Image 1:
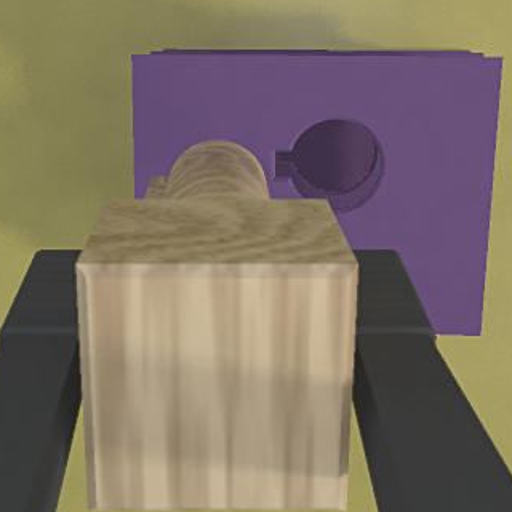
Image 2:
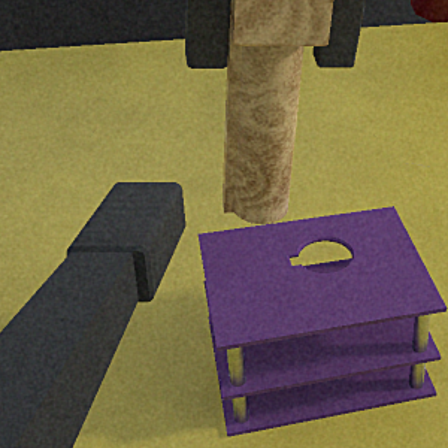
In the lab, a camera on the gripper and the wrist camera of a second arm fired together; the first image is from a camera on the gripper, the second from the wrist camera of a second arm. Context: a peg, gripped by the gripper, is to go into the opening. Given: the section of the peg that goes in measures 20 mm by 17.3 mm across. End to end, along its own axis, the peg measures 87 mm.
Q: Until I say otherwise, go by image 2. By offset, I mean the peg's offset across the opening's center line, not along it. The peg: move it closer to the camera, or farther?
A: Farther

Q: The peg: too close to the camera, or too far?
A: Too close

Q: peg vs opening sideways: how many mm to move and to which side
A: 20.3 mm, right

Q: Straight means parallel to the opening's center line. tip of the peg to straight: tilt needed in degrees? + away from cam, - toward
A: -2°

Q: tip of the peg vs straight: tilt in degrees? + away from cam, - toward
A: +2°

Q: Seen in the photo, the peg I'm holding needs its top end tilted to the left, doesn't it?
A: Yes

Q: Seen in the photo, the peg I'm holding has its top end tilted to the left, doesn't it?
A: No
